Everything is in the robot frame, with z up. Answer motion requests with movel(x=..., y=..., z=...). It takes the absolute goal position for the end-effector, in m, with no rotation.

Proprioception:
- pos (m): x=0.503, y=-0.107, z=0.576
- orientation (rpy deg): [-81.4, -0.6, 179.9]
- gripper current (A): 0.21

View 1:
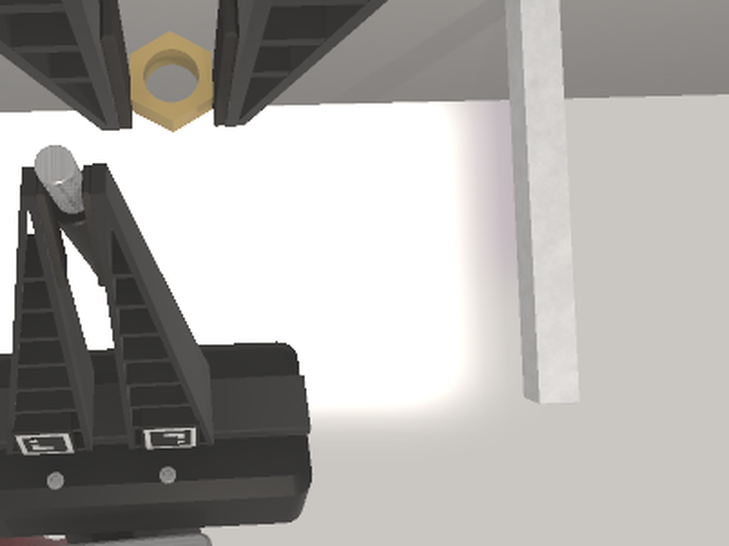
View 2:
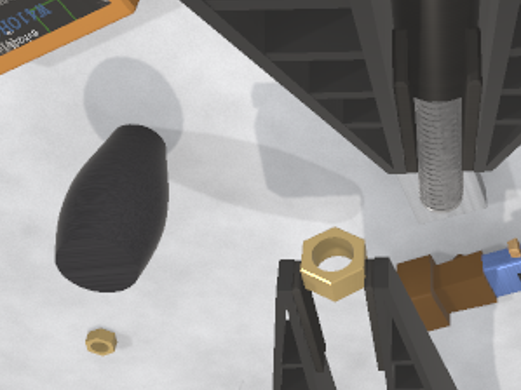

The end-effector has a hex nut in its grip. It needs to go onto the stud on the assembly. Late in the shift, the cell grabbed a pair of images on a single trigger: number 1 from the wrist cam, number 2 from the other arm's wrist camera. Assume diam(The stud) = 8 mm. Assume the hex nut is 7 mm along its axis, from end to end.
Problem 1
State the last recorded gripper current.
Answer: 0.21 A
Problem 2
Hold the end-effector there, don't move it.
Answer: movel(x=0.503, y=-0.107, z=0.576)
